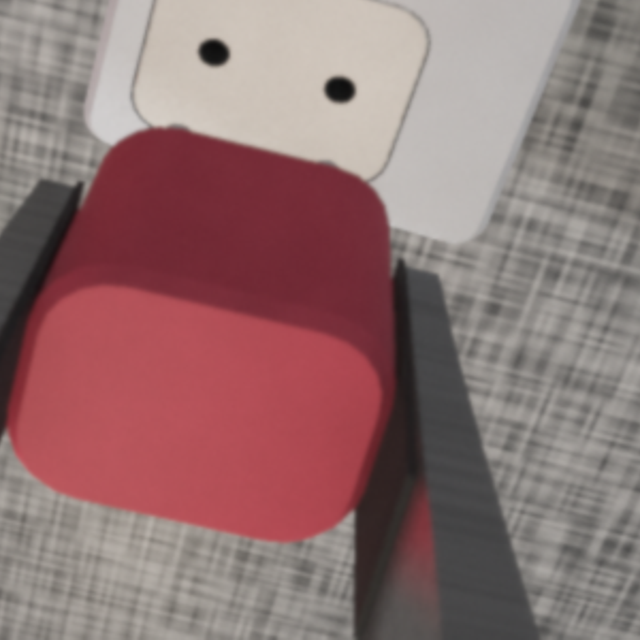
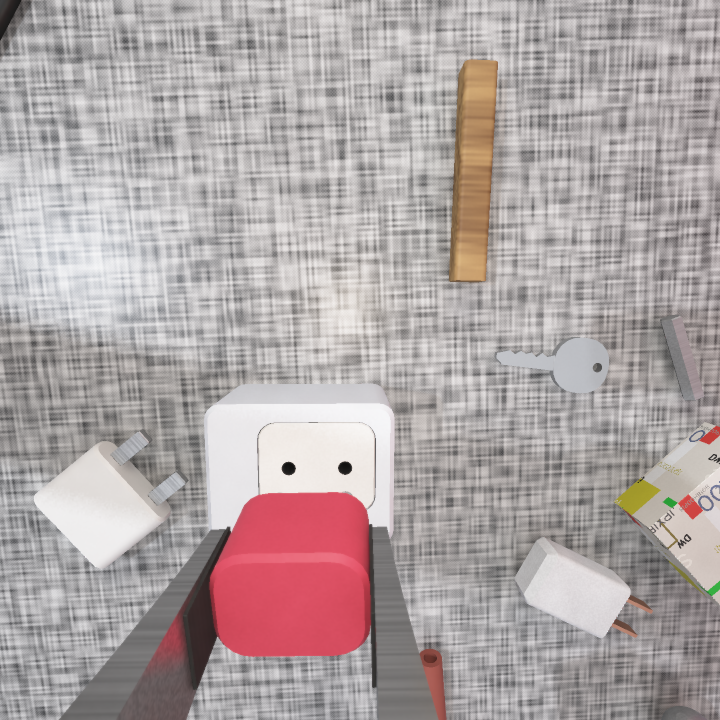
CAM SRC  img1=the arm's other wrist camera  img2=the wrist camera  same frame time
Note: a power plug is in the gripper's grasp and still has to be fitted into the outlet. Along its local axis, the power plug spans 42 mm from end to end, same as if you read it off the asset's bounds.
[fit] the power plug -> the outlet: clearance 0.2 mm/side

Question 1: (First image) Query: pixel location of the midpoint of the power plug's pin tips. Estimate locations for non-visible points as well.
(251, 155)

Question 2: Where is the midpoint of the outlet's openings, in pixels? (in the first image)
(277, 71)

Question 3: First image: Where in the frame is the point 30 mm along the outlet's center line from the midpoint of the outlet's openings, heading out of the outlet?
(239, 210)

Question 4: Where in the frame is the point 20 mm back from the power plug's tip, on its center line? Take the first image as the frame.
(230, 256)

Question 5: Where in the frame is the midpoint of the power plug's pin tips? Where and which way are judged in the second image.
(313, 497)

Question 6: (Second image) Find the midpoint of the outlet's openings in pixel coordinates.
(316, 468)

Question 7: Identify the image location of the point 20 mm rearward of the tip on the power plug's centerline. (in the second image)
(304, 541)

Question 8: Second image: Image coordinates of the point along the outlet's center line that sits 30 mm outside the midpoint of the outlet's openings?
(309, 509)

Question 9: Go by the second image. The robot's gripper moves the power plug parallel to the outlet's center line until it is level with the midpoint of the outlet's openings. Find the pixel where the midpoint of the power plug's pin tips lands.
(318, 470)

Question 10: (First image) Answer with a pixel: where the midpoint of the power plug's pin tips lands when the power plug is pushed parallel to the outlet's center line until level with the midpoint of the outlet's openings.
(276, 65)

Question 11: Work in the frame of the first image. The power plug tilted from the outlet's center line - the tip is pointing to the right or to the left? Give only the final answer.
left

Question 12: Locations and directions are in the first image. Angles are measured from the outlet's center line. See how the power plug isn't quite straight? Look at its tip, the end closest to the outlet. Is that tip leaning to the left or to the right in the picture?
Left

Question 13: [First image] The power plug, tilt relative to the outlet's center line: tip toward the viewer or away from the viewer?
away

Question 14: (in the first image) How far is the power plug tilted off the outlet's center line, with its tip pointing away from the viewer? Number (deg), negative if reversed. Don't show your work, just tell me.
6

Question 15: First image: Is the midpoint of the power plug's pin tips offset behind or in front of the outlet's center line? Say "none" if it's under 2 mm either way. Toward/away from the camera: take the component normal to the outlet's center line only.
none

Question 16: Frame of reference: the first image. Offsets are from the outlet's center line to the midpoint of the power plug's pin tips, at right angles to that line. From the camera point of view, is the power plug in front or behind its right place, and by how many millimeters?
In front, 0.9 mm
